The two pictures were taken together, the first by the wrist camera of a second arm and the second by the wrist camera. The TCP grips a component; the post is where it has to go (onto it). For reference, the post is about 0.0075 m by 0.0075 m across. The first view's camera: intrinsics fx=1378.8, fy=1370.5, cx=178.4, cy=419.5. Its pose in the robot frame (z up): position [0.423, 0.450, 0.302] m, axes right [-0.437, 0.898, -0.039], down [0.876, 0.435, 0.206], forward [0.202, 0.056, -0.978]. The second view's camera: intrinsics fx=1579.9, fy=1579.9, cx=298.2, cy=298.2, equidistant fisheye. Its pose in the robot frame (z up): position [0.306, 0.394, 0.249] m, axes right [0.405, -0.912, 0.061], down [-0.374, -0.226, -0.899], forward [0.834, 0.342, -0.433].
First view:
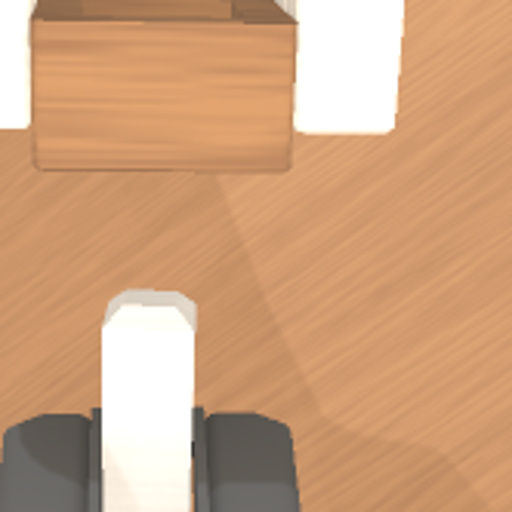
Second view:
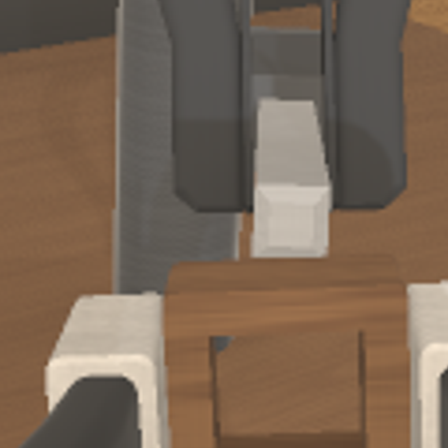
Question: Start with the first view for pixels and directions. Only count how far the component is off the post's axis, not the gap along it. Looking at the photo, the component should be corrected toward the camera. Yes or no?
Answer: Yes
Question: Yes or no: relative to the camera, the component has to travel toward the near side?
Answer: Yes
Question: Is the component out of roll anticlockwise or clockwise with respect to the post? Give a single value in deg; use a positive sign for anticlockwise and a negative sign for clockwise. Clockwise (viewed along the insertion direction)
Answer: +5
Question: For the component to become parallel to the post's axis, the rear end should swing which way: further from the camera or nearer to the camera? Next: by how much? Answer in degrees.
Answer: 0°
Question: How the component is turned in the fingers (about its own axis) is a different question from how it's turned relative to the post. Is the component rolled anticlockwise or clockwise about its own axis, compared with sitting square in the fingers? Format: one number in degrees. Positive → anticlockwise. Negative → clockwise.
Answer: 0
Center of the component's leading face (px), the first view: [158, 146]
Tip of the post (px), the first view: [150, 298]
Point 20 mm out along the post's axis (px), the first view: [153, 53]
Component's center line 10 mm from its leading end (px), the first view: [159, 29]
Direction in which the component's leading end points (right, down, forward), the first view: [-0.02, 0.92, 0.39]
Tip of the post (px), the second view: [291, 225]
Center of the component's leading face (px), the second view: [287, 366]
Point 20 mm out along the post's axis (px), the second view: [294, 275]
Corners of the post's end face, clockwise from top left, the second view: [270, 203], [314, 205], [312, 248], [268, 246]
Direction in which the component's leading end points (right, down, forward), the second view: [-0.02, -0.26, 0.97]
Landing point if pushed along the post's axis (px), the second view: [286, 335]
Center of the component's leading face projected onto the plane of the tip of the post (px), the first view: [156, 261]
